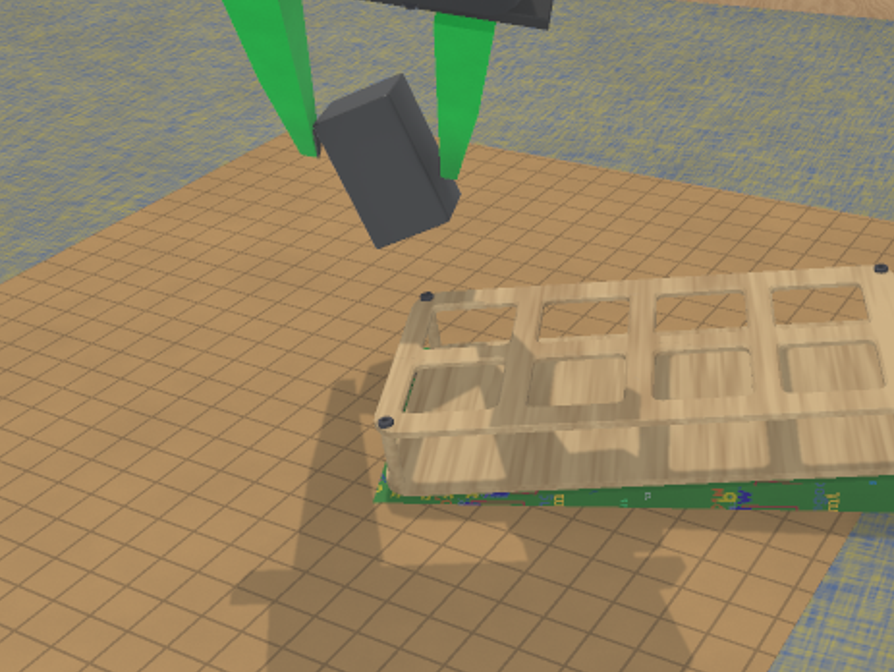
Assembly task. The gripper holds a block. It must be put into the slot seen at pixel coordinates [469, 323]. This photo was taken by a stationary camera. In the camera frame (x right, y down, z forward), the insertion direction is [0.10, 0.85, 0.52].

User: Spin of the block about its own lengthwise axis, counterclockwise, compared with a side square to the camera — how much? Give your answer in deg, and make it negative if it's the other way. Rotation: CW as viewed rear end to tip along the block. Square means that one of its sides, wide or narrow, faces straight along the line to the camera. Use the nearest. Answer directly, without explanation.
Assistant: -19
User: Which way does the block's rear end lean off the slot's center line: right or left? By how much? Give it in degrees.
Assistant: left, 16 degrees
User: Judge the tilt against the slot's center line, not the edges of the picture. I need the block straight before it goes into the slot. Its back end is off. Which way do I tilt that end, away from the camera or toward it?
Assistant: Toward the camera.
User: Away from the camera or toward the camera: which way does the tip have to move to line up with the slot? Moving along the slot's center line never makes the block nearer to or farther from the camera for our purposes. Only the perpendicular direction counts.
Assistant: toward
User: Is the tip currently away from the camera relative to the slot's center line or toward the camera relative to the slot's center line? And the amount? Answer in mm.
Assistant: away, 32.6 mm
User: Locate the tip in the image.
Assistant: (419, 221)
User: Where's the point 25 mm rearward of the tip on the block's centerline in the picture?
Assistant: (391, 165)
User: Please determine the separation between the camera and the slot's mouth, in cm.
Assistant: 54.0 cm
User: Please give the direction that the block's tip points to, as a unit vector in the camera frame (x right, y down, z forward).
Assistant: [0.39, 0.83, 0.40]
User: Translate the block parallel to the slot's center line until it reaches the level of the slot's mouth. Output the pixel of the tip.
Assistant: (432, 292)
